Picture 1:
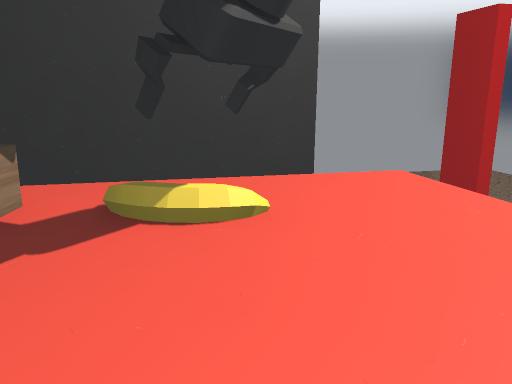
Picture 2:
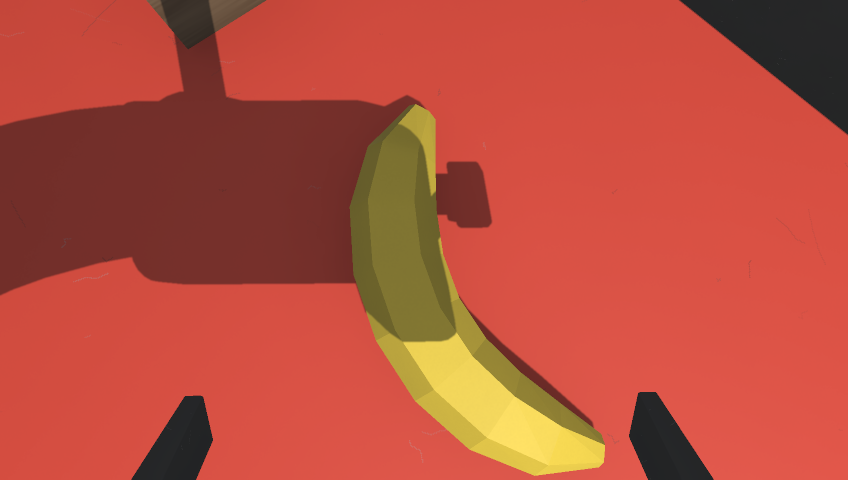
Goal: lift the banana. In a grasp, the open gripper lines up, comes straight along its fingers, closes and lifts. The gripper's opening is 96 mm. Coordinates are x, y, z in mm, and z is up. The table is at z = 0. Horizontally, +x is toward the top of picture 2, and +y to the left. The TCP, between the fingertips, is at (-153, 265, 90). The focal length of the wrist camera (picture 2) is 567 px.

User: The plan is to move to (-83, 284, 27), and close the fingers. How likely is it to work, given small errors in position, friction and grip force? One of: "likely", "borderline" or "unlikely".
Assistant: borderline

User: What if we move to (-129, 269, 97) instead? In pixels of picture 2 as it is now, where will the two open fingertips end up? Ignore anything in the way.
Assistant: (186, 309) and (622, 306)

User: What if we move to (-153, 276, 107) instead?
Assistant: (124, 432) and (610, 428)
